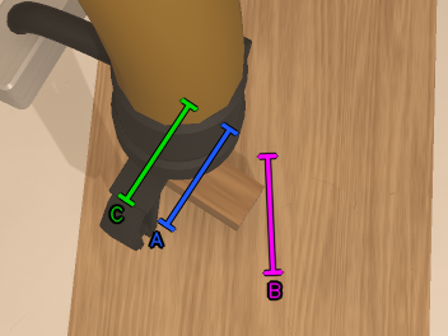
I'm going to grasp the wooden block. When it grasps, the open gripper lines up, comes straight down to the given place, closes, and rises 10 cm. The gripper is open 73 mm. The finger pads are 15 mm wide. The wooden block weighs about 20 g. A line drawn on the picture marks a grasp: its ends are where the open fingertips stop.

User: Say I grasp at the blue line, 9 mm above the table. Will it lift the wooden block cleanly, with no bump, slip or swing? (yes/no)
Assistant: yes
